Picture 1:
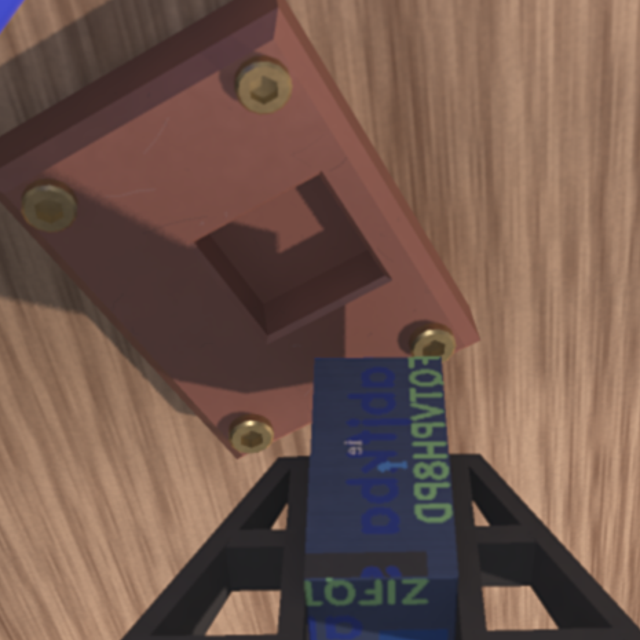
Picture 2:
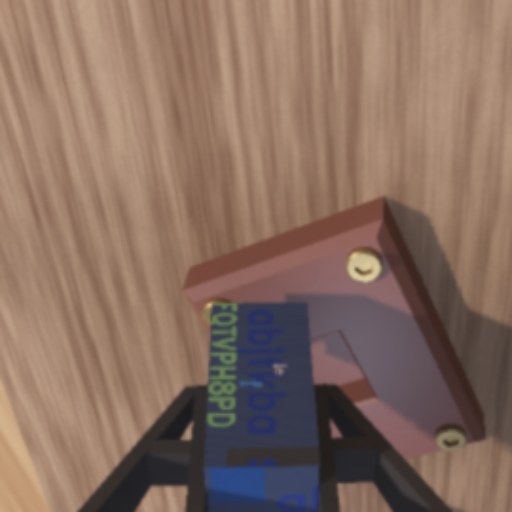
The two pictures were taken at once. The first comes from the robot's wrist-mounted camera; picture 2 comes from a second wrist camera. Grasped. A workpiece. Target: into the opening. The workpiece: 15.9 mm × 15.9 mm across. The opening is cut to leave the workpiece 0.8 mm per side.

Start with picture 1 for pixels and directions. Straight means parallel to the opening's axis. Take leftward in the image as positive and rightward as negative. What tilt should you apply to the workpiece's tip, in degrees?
8°

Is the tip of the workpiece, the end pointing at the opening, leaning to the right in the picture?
Yes

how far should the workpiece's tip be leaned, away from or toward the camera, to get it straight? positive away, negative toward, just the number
-3°

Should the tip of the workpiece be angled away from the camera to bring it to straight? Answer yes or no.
no

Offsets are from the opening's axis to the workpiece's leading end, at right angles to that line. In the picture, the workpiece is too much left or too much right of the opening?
Too much right

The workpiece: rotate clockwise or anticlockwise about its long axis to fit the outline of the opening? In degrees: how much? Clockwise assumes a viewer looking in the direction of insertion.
27° anticlockwise

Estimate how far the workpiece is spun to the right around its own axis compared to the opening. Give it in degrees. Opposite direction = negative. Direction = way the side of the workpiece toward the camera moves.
+27

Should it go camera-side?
Yes.

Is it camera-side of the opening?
No.
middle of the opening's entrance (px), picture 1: [292, 262]
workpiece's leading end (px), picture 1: [378, 404]
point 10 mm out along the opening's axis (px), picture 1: [300, 311]
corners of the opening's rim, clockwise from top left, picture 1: [193, 245], [319, 177], [385, 279], [268, 339]
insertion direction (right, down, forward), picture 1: [-0.16, -0.70, 0.70]
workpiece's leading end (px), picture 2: [260, 338]
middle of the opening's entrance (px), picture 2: [315, 379]
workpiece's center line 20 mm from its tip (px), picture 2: [261, 421]
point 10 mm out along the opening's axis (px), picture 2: [310, 415]
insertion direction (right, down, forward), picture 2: [0.12, -0.66, 0.74]
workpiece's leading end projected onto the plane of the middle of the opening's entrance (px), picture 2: [267, 306]
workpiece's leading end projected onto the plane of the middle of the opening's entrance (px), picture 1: [368, 358]
